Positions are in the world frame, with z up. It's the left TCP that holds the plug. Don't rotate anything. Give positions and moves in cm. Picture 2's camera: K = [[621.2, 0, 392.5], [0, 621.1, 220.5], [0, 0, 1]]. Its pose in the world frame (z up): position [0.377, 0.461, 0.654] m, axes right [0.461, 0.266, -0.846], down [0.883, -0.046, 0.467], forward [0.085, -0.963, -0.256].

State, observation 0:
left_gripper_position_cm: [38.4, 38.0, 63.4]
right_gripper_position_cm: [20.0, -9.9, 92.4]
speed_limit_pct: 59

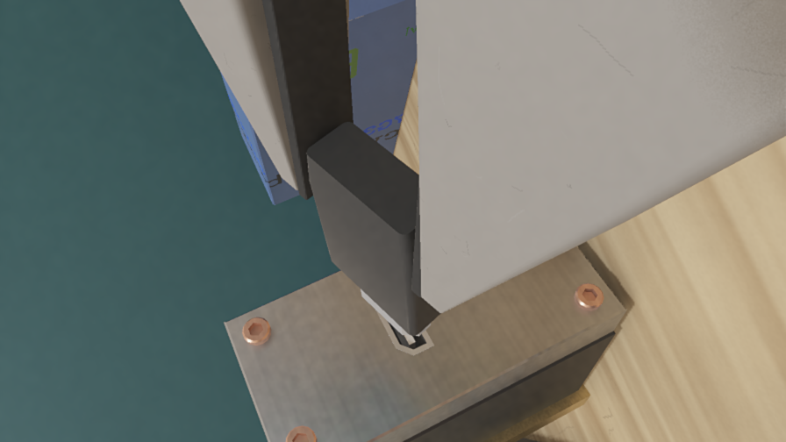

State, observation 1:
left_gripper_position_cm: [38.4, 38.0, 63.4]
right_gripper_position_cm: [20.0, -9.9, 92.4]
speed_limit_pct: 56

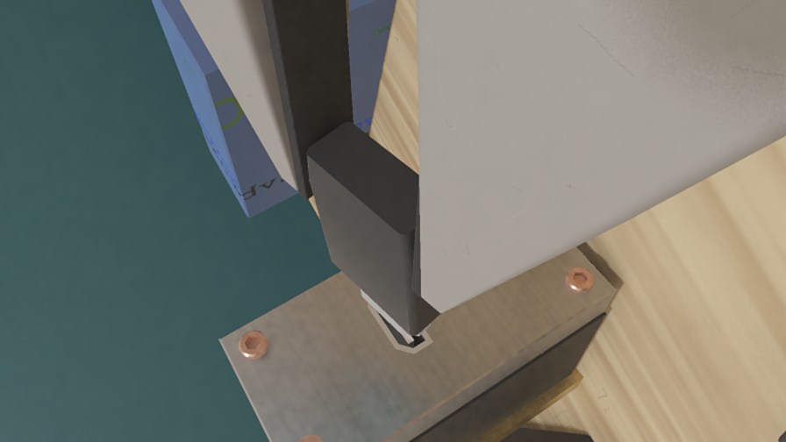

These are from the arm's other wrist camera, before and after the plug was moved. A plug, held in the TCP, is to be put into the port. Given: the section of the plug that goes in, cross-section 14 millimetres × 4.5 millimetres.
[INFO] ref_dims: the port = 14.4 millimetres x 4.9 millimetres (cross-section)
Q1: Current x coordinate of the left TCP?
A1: 38.4
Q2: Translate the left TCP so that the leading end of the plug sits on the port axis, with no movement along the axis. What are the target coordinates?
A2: [37.9, 37.7, 63.0]
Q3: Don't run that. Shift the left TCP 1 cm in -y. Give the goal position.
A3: [38.4, 37.0, 63.4]
